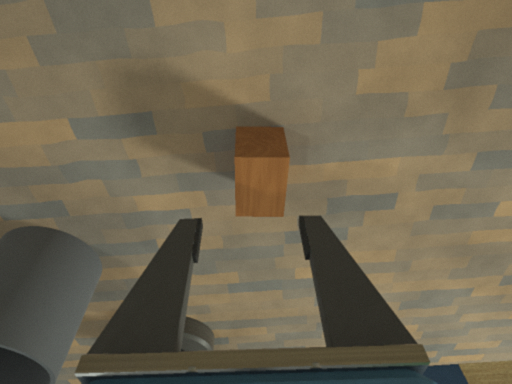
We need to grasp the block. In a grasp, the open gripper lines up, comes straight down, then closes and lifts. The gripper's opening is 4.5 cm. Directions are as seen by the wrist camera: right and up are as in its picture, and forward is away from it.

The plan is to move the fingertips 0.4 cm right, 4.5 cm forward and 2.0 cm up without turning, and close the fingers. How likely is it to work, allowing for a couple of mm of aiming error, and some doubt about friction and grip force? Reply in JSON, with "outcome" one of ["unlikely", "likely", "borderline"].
{"outcome": "likely"}
